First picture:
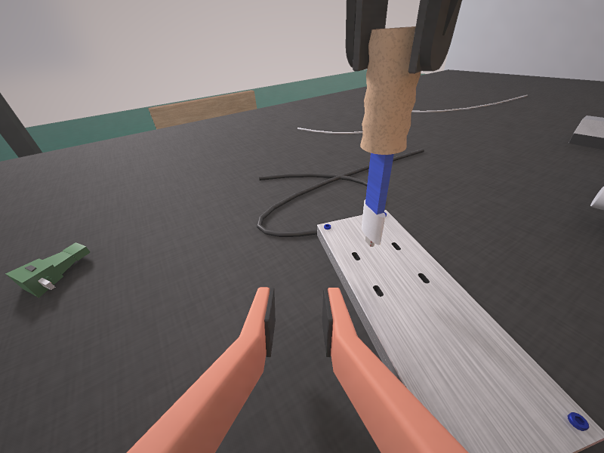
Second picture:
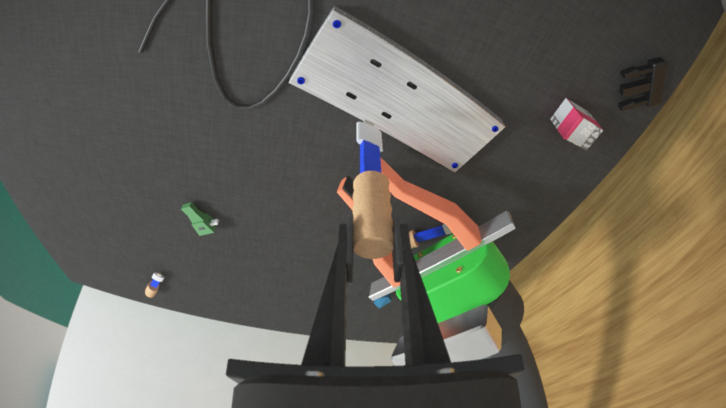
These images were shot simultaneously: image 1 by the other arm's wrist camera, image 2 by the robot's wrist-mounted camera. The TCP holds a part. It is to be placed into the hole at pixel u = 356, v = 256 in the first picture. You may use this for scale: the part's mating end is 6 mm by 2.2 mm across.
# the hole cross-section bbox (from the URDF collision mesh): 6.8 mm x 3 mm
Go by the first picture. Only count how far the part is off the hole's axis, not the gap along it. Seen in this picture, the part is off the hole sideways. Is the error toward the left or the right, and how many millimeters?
Toward the right, 6.1 mm

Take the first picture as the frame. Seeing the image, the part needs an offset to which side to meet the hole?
The left

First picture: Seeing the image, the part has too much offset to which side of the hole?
The right

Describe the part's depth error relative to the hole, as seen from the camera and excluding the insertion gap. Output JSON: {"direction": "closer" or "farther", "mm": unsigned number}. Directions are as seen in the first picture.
{"direction": "closer", "mm": 10.0}

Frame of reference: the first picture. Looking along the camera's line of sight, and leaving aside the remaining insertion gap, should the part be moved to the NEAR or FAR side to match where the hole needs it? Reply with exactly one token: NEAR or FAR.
FAR

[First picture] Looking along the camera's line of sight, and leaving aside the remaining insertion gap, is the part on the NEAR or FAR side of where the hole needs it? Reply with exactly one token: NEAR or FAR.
NEAR

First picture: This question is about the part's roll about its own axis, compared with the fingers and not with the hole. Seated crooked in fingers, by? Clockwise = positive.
+29°
